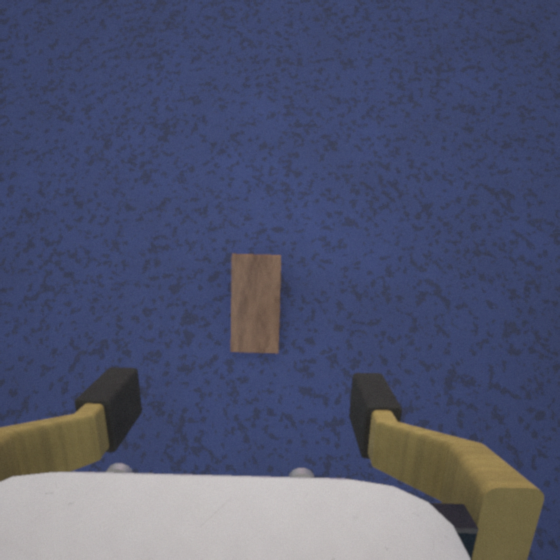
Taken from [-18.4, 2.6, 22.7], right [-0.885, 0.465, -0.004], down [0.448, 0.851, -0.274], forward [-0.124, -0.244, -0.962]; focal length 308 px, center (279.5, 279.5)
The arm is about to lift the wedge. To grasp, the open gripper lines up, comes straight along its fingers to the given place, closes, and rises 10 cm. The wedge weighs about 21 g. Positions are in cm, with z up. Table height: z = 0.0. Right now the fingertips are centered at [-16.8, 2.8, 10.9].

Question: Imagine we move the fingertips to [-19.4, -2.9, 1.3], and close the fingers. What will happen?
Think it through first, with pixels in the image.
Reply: Open fingertips: [204, 287] and [310, 289]
Their height above the table: 1.3 cm
Way in: clear.
The fingers overlap it by 0.8 cm from their tips.
Width at the pads: 3.3 cm
Once gripped, the pads press on it head-on.
Weight: about 21 g
Center of mass: [256, 293]
The pads can hold that.
Answer: It's held firmly, and lifts cleanly.

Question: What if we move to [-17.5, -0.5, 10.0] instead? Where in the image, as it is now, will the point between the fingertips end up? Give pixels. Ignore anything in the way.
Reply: [227, 308]

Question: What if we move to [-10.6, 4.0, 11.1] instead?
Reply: [86, 522]

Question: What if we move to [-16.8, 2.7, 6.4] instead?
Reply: [254, 384]

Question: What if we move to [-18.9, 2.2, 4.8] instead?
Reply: [286, 355]

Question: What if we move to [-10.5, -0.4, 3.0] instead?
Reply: [142, 383]

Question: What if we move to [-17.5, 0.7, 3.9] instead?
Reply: [252, 344]
